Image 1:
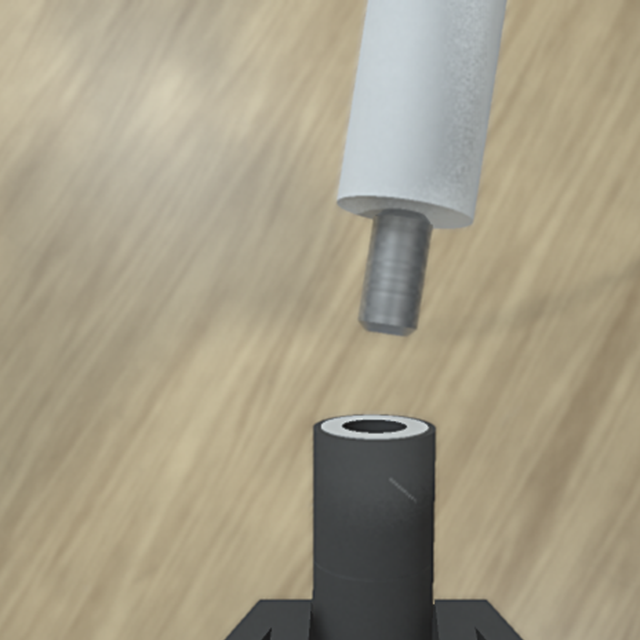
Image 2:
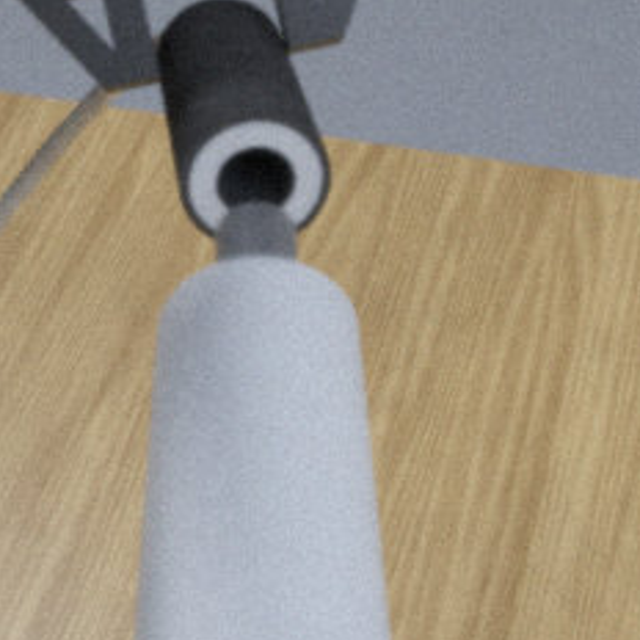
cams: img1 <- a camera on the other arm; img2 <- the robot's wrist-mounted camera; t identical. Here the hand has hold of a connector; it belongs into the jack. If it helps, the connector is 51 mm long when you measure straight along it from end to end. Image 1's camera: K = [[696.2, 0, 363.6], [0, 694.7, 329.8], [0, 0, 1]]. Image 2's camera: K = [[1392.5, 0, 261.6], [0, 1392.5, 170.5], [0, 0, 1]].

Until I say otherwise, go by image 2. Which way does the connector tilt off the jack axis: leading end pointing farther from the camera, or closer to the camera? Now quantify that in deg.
5° closer

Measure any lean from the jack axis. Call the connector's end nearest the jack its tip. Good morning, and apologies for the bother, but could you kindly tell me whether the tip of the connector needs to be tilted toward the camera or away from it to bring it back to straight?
Away

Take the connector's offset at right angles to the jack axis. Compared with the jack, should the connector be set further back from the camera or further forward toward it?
Further back

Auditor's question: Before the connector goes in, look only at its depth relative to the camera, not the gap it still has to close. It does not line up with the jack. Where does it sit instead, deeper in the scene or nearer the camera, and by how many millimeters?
Nearer the camera, 1.4 mm

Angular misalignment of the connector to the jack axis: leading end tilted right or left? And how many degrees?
9° right

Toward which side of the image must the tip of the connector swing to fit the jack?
Left
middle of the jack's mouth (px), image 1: [374, 426]
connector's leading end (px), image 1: [385, 334]
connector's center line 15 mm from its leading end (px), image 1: [411, 169]
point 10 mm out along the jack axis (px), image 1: [375, 318]
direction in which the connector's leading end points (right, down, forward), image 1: [-0.15, 0.99, -0.02]
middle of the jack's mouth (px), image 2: [255, 182]
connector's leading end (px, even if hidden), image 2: [256, 227]
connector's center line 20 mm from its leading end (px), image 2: [259, 441]
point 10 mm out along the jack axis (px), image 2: [275, 251]
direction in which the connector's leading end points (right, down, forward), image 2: [-0.01, -0.57, 0.82]
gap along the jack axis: 8.7 mm
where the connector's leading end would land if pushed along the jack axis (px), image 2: [240, 168]
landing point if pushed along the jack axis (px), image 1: [384, 429]
